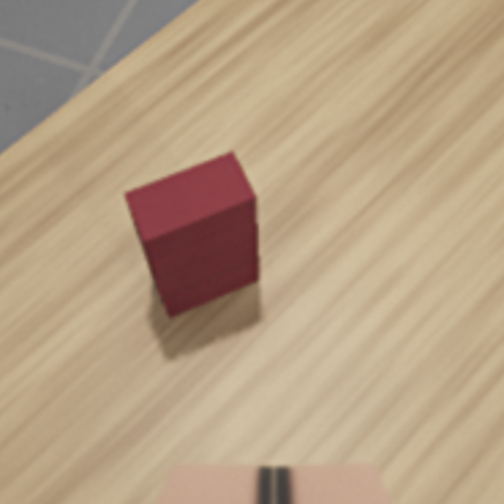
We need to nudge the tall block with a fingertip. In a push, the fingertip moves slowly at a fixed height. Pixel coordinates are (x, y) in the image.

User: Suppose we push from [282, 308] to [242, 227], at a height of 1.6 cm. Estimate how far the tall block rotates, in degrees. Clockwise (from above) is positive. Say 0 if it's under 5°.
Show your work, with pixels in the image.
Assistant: In the image, it goes mostly up.
The center of mass is at [198, 241]. Projected to the push's height, it's at [202, 259].
The push's line passes right of the center of mass.
Pushing up, right of the center of mass, turns it counterclockwise.
Answer: -48
